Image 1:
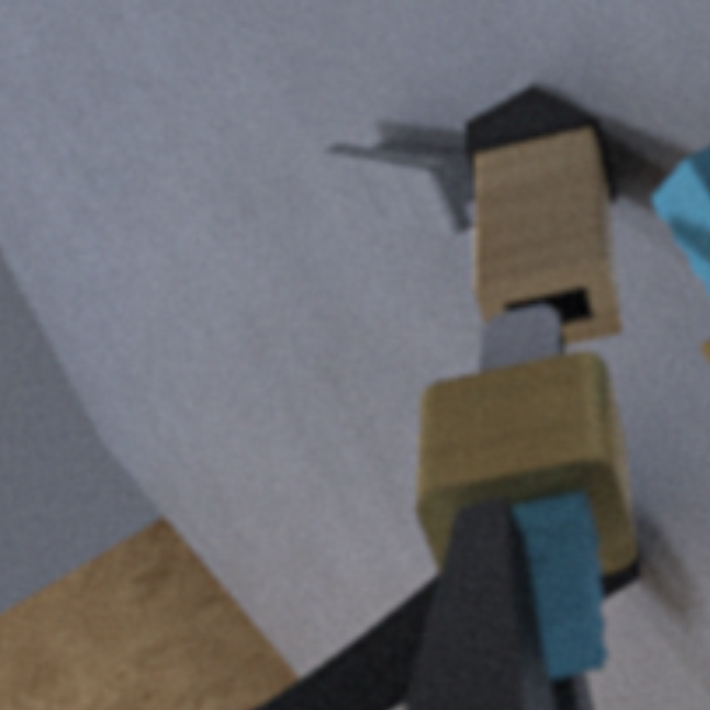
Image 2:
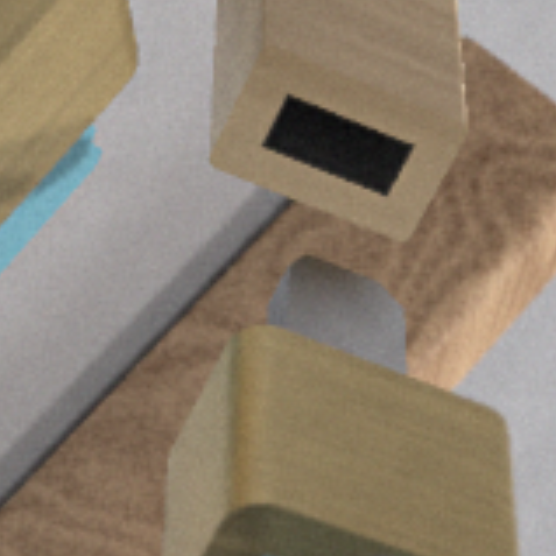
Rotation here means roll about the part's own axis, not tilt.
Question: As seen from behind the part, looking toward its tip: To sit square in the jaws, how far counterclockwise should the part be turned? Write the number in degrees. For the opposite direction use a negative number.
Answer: +7.6
